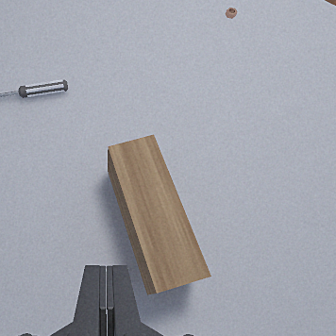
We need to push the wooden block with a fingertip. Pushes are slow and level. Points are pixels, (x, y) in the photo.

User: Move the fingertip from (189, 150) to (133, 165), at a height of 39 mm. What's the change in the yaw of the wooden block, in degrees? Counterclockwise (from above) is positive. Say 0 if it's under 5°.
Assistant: 39
